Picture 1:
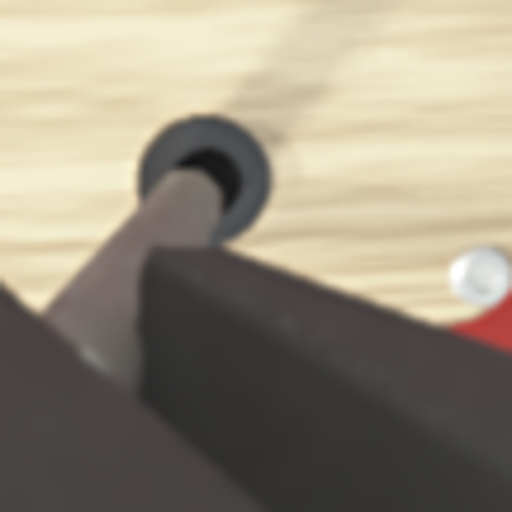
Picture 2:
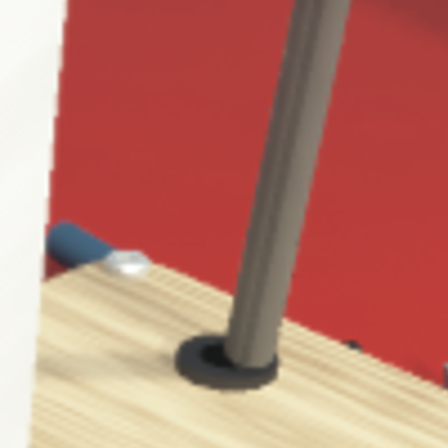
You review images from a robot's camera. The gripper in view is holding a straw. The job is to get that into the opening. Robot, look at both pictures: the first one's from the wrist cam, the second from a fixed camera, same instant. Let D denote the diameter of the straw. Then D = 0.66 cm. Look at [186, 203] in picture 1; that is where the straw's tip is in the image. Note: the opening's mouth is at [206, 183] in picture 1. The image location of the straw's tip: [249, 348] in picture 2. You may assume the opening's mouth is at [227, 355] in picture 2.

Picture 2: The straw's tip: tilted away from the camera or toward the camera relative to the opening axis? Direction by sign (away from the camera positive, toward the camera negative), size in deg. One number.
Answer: +21
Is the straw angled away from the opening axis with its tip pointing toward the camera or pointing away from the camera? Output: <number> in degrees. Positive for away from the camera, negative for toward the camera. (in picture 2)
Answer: +21
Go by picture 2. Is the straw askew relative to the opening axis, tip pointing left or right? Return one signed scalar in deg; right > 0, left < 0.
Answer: -5
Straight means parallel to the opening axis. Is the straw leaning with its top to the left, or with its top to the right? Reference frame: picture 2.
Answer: Top to the right
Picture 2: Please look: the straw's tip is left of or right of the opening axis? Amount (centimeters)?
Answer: right, 0.27 cm
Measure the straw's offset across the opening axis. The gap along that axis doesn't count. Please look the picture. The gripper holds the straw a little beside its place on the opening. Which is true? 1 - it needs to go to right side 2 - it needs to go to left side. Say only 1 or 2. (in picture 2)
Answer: 2
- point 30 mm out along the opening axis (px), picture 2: [242, 140]
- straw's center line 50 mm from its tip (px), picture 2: [308, 68]
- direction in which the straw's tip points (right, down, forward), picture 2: [-0.05, 0.71, 0.70]
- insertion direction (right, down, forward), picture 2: [-0.02, 0.92, 0.39]
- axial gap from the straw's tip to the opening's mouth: 0.14 cm
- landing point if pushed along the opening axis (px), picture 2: [248, 358]
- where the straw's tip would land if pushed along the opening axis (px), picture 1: [183, 199]
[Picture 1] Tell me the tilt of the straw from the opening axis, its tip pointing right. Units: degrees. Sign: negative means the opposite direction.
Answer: +18
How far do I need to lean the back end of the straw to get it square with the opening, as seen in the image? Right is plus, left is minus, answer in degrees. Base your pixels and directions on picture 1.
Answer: 18°
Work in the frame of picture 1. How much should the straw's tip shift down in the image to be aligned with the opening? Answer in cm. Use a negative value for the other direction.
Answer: -0.16
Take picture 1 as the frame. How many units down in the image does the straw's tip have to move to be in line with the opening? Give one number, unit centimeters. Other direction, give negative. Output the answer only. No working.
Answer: -0.16
